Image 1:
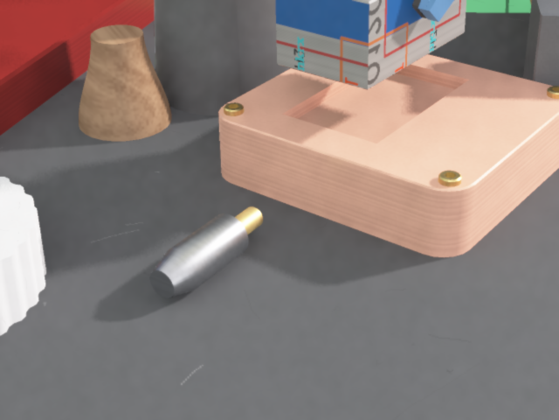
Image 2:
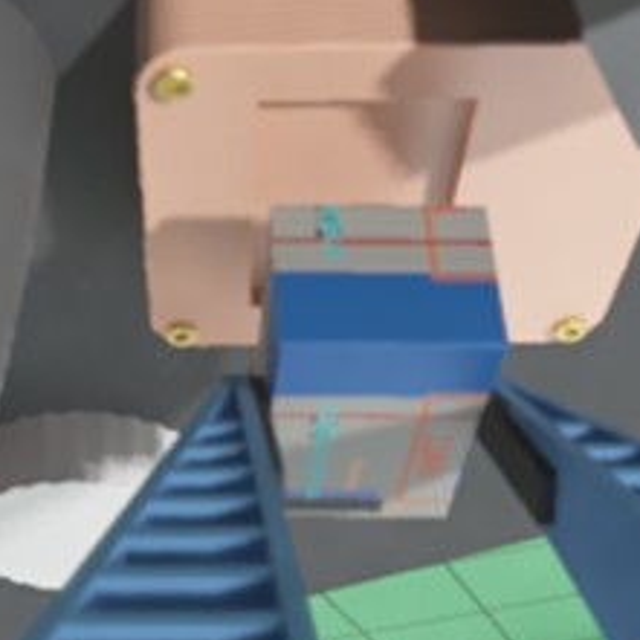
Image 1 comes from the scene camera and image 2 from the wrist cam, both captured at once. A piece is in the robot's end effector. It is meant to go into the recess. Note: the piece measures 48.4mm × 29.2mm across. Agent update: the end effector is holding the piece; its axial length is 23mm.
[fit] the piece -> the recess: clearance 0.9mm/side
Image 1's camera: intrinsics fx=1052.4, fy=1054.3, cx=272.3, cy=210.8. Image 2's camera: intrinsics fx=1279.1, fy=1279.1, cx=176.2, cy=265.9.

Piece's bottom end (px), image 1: (373, 49)
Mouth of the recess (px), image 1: (378, 96)
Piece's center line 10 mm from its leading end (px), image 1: (374, 14)
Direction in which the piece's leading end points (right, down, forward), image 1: [0.03, 0.86, 0.50]
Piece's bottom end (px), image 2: (357, 305)
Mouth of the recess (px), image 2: (352, 213)
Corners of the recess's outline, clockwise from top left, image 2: (258, 101), (479, 98), (430, 304), (249, 307)
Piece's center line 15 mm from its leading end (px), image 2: (365, 390)
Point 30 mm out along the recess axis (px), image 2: (370, 376)
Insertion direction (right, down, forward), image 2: [0.00, -0.80, 0.60]
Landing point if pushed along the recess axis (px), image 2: (349, 226)
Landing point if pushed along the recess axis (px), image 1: (371, 100)
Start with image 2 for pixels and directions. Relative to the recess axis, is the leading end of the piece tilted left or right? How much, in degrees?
1° right
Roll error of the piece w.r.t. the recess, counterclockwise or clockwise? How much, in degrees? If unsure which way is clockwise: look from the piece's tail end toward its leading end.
1° clockwise
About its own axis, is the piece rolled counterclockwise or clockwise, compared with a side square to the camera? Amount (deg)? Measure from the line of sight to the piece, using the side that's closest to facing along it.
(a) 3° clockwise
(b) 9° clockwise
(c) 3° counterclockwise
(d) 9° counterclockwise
b
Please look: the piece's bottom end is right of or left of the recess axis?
Left
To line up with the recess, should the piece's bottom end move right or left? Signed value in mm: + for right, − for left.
0.7
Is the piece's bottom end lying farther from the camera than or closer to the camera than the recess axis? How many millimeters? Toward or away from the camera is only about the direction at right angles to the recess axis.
3.2 mm farther
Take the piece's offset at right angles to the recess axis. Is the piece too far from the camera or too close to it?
Too far from the camera, by 3.2 mm.
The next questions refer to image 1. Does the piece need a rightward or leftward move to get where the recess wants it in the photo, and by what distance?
Rightward, 1.9 mm
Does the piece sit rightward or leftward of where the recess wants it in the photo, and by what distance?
Leftward, 1.9 mm
